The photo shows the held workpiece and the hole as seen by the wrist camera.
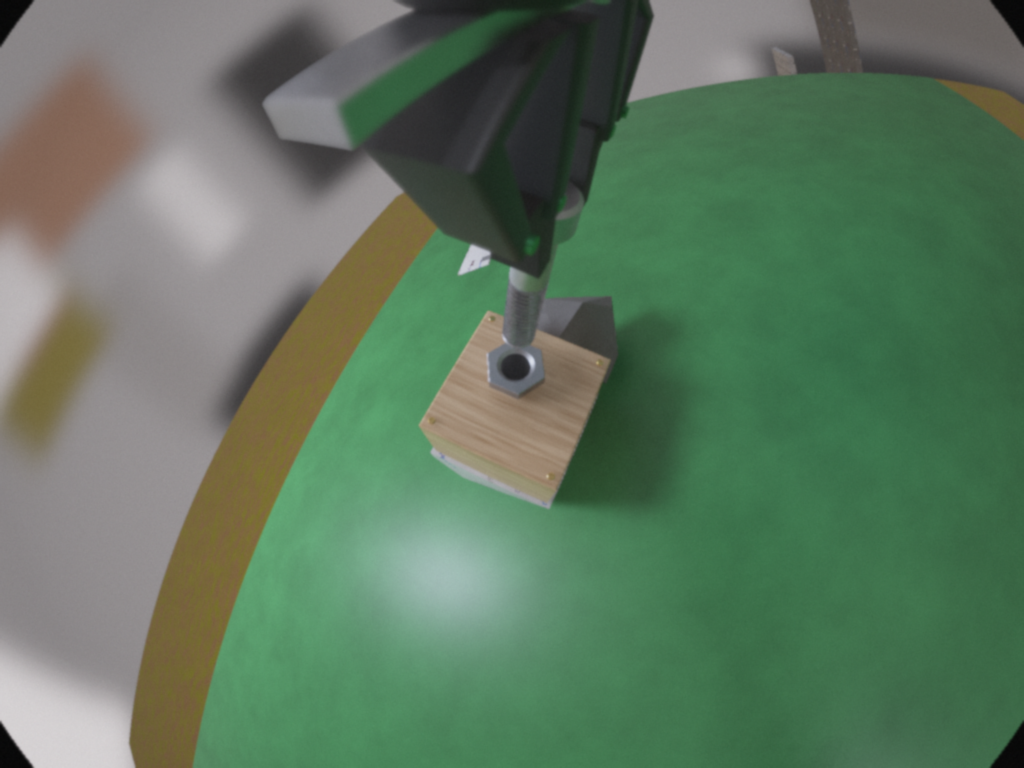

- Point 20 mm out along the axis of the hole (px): (516, 346)
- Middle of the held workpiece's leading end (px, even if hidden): (518, 335)

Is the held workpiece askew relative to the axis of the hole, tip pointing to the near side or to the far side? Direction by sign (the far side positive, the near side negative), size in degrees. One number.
0
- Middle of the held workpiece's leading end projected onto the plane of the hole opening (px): (517, 365)
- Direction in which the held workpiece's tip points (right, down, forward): [-0.09, 0.42, 0.90]

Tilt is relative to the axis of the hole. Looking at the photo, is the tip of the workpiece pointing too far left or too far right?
It's pointing too far left.

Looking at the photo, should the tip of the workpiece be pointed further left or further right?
It should be pointed further right.

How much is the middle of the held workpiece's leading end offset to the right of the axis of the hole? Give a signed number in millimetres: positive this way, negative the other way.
0.9
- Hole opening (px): (515, 365)
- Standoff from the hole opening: 31.6 mm
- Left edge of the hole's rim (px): (500, 364)
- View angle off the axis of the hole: 28 degrees
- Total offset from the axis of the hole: 1.0 mm
